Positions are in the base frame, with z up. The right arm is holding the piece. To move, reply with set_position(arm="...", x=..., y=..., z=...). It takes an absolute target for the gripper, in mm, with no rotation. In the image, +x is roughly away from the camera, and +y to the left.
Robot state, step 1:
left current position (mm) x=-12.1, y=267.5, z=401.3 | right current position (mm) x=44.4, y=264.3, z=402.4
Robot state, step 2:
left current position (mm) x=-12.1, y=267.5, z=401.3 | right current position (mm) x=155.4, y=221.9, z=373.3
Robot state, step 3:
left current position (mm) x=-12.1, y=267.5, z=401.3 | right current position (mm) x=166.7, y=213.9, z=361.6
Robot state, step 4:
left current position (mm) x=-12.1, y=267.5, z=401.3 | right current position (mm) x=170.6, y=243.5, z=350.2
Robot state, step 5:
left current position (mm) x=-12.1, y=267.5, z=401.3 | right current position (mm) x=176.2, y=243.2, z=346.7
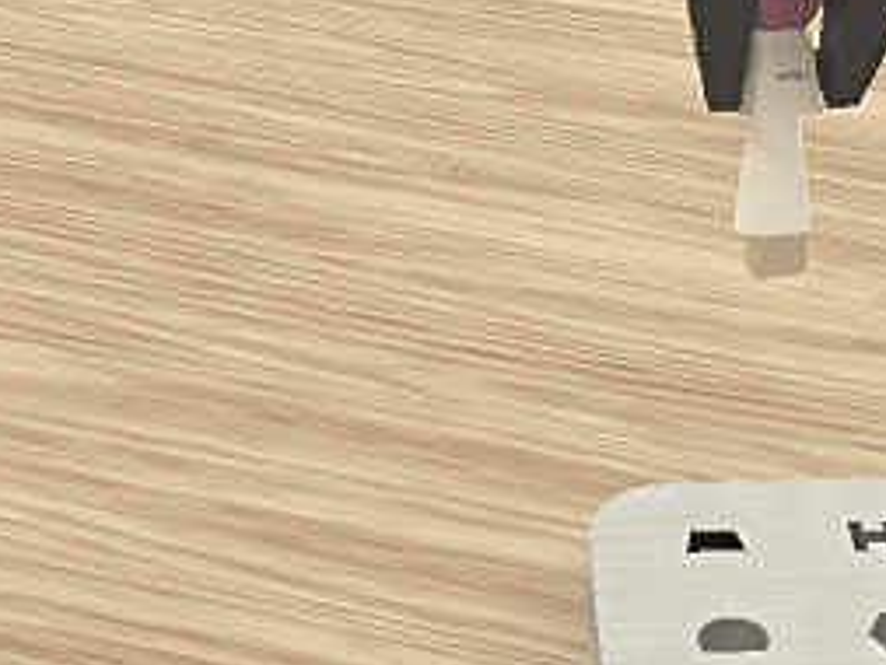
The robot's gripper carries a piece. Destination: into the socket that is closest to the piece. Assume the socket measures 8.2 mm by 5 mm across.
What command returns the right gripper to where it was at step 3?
set_position(arm="right", x=166.7, y=213.9, z=361.6)
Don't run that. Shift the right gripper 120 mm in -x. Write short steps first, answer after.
Now at x=176.2, y=243.2, z=346.7
Move by x=-120.0, y=0.0, z=0.0
x: 176.2 - 120.0 = 56.2
y: 243.2 + 0.0 = 243.2
z: 346.7 + 0.0 = 346.7
Answer: set_position(arm="right", x=56.2, y=243.2, z=346.7)
